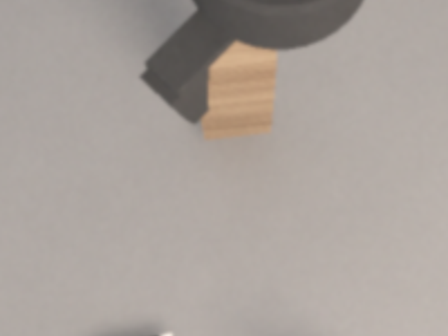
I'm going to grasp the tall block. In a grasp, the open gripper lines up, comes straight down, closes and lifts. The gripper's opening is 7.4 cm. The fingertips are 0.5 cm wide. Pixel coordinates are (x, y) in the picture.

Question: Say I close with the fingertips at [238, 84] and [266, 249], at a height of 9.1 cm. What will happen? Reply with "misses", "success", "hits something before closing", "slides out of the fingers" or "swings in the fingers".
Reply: hits something before closing
